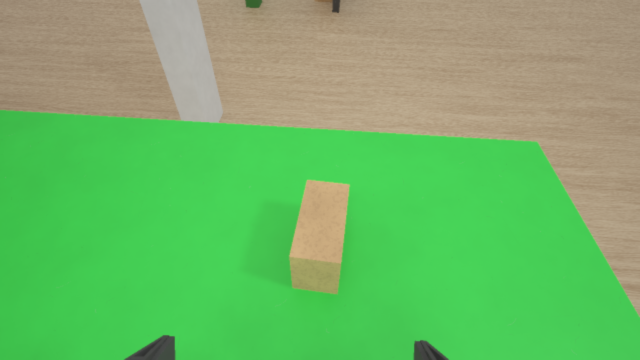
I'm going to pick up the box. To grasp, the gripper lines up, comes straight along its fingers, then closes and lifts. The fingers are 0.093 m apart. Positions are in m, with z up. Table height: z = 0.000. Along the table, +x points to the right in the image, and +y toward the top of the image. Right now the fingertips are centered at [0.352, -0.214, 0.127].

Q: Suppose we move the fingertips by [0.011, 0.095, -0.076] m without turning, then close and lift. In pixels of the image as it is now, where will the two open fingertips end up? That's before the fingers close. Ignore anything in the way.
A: [258, 245] and [382, 248]

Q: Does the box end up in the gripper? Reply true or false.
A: true

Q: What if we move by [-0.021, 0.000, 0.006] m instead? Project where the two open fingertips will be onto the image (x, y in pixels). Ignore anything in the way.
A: [113, 341] and [360, 346]

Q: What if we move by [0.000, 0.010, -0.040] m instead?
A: [205, 352] and [392, 356]

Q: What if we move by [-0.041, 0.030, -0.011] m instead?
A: [115, 287] and [310, 291]

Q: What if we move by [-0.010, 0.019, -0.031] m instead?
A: [186, 327] and [373, 330]

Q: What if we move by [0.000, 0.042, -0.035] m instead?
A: [217, 287] and [384, 291]

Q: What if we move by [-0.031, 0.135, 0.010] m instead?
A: [184, 118] and [328, 121]

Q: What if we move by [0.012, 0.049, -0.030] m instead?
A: [239, 271] and [406, 275]
